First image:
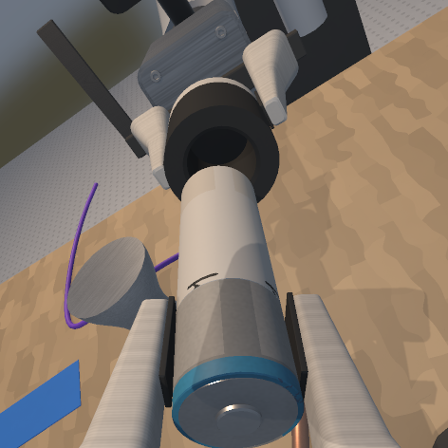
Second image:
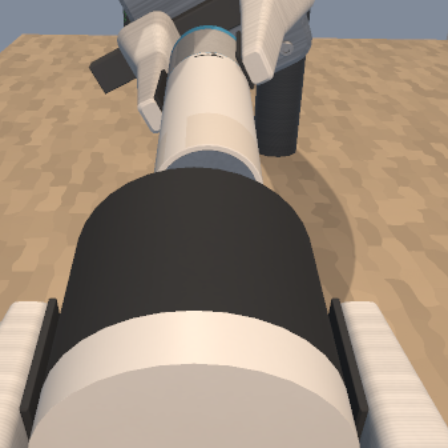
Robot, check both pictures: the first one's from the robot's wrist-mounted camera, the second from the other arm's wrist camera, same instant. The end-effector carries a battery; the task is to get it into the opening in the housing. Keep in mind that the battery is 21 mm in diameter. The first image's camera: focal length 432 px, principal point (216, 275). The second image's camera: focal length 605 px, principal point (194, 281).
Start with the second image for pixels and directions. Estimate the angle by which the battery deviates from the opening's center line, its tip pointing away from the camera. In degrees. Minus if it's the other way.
-1.7

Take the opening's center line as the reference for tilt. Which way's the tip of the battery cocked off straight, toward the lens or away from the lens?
Toward

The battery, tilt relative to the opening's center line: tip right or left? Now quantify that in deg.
left, 0.9°
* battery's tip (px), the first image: (218, 199)
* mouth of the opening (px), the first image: (221, 165)
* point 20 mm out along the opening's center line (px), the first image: (225, 192)
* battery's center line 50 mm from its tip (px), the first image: (229, 325)
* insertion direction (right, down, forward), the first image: [-0.04, -0.60, 0.80]
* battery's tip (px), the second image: (207, 196)
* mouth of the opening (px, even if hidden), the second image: (194, 271)
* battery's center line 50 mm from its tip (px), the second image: (207, 92)
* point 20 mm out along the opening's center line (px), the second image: (194, 201)
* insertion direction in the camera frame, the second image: [0.00, 0.65, -0.76]
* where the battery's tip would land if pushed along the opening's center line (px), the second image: (210, 271)
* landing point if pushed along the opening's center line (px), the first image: (215, 169)

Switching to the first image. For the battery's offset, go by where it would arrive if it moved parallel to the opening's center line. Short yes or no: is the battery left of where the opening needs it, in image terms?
Yes

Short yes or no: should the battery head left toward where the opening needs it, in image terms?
No
